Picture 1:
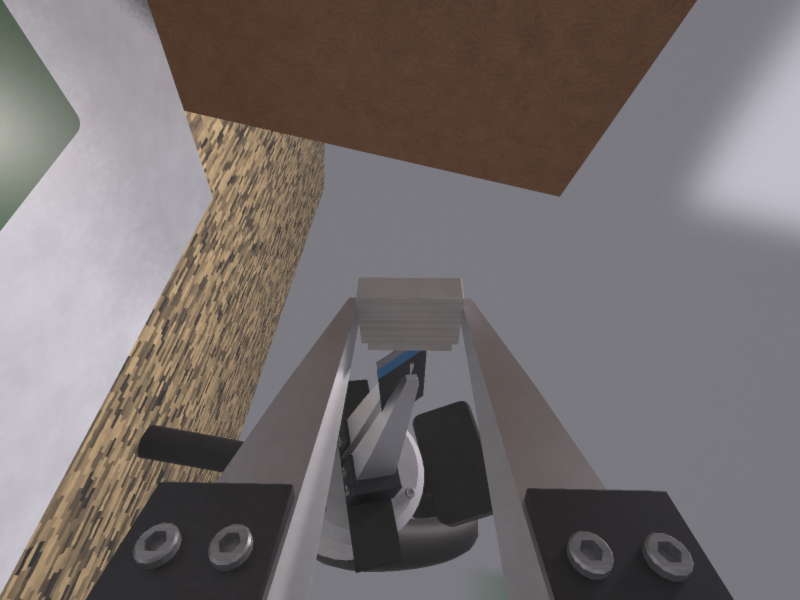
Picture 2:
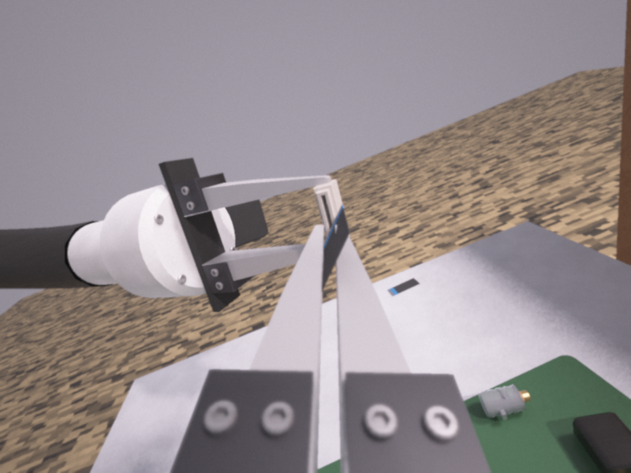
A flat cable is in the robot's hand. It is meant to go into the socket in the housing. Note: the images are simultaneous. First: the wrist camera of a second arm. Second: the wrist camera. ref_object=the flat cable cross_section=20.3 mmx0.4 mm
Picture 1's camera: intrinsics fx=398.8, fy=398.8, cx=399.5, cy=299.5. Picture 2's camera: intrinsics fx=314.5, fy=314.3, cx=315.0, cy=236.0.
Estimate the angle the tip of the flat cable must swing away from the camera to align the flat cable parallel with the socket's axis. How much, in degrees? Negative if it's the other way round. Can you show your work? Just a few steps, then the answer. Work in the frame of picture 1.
Tip at (402, 345)
10 mm back along its center line: (403, 362)
If it were straight, that would be at (403, 365)
The difference has a component of 2.9 px farther from the camera
At about 2.46 px/mm, that's 2.9 / 2.46 = 1.2 mm
Its tail end leans asin(1.2 / 10) = 7° that way, so its tip points closer to the camera
=> 7
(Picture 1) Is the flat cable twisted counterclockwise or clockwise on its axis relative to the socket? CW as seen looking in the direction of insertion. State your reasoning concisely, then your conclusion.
Across its tip, its midline runs from (377, 362) to (427, 330)
Matched to the socket, that would run from (371, 345) to (434, 346)
So it's rolled about 38° clockwise
=> Clockwise
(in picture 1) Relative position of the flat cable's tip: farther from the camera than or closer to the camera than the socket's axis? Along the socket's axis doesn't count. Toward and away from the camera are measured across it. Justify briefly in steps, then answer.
Picture 1: tip at (402, 345), socket at (409, 344)
Picture 2: tip at (331, 226), socket at (329, 221)
Let g be the gap along the axis, d the offset away from picture 1's camera, and s the offset to the right in picture 1
s ≈ -2.1 mm
In picture 1 it looks 0.4 mm out along the axis: 0.63 g - 0.77 d - 0.01 s = 0.4
In picture 2 it looks 1.9 mm across the axis (right is positive): 0.77 d - 0.64 s = 1.9
Solving: g = 1.5 mm, d = 0.7 mm
=> Farther
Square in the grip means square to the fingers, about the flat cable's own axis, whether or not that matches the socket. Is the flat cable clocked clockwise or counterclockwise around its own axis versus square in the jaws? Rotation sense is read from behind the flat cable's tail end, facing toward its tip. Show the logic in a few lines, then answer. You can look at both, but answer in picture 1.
Across its tip, its midline runs from (377, 362) to (427, 330)
Square in the fingers, that would run from (372, 352) to (432, 339)
So it's rolled about 24° clockwise
=> Clockwise
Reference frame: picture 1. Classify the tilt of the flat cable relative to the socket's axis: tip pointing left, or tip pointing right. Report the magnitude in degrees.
0 deg
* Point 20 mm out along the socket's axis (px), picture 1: (409, 381)
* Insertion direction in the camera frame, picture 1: [-0.01, -0.71, -0.70]
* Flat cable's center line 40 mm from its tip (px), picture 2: (332, 257)
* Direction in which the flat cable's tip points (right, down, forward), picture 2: [0.04, -0.25, 0.97]
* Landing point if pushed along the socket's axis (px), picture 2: (332, 225)
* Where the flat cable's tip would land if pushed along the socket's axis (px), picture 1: (402, 342)
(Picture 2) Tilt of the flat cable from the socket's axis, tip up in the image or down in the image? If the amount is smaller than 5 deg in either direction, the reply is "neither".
neither
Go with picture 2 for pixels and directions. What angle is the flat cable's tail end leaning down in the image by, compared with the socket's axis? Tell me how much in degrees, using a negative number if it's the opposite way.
-1
